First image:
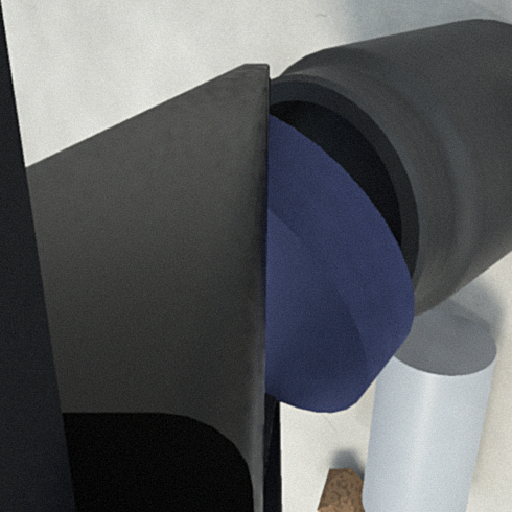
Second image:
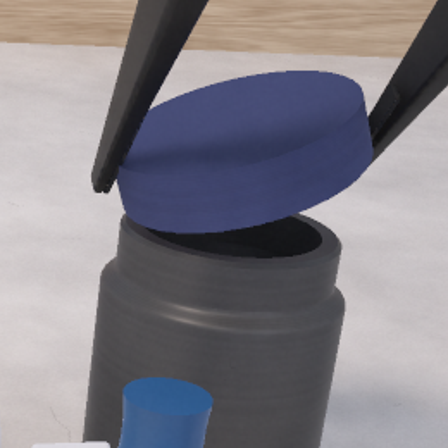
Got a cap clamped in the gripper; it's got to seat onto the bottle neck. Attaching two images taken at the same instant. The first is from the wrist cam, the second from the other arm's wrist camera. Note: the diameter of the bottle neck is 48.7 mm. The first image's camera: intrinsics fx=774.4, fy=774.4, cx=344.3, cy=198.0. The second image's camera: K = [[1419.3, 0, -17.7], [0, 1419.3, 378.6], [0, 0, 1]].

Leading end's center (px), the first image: (276, 237)
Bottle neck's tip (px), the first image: (308, 209)
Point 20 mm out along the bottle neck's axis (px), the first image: (230, 245)
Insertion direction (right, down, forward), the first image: [0.60, -0.27, 0.75]
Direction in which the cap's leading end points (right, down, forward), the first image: [0.58, -0.58, 0.57]
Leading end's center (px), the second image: (245, 176)
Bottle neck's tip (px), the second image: (230, 227)
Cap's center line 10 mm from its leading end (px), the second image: (236, 133)
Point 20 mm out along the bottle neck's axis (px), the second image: (243, 139)
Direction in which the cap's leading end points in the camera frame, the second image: [0.28, 0.85, 0.45]
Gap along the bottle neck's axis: 0.013 m
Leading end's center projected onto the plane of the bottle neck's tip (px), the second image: (236, 233)
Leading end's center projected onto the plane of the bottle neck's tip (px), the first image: (324, 215)
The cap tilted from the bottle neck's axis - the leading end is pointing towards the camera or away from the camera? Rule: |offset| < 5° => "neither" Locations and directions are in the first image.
Towards
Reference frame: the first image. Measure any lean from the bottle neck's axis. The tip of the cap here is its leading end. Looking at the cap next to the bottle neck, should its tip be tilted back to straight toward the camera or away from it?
Its tip should be tilted back away from the camera.
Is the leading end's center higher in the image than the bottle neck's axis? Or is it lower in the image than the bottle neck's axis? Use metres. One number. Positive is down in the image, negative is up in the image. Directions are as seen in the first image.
0.002
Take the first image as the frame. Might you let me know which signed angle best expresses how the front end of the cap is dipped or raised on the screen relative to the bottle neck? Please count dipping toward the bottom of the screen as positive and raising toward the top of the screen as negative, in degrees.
-17°
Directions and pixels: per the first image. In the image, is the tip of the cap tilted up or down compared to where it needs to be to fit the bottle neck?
up
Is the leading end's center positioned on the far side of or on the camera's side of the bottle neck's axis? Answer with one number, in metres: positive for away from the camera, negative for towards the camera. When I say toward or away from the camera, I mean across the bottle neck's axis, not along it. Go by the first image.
-0.003
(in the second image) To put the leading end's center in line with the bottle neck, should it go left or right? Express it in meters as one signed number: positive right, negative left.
-0.001
